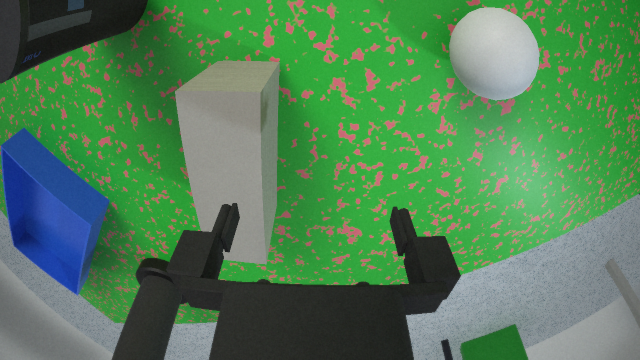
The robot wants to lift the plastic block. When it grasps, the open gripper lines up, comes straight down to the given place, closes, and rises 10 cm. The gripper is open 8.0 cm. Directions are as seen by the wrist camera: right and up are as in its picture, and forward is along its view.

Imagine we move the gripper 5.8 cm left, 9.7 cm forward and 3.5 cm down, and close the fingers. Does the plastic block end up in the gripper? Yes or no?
No

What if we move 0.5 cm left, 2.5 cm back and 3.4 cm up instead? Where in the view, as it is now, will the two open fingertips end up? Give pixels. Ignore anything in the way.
(213, 138) and (394, 142)

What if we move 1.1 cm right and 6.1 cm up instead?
(260, 94) and (408, 100)

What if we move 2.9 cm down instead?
(240, 263) and (389, 267)

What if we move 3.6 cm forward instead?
(253, 204) and (377, 207)

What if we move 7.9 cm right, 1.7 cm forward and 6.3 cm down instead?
(378, 307) and (487, 296)

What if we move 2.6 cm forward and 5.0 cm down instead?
(253, 283) and (378, 285)

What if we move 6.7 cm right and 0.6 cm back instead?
(368, 212) and (501, 211)
